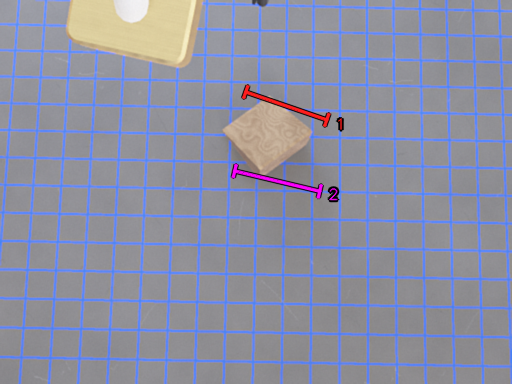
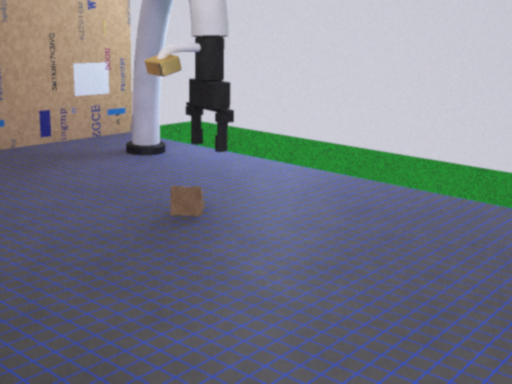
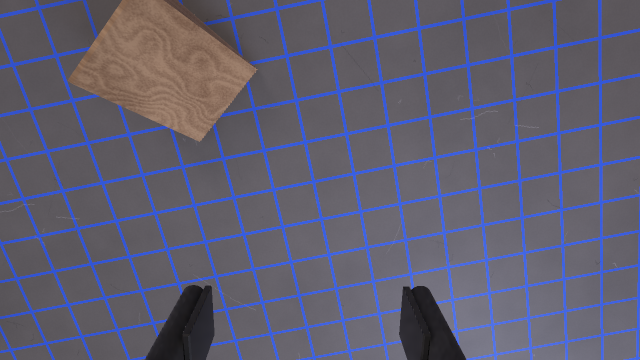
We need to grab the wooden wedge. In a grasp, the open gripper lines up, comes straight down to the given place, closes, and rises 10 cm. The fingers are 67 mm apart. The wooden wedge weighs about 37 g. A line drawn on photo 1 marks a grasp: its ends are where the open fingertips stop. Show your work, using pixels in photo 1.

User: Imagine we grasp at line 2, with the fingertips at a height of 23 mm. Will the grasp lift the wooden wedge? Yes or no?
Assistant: Open fingertips: (234, 171) and (319, 191)
Way in: clear.
The fingers overlap it by 24 mm from their tips.
They only catch its edge, so the first finger pushes it aside.
Answer: No
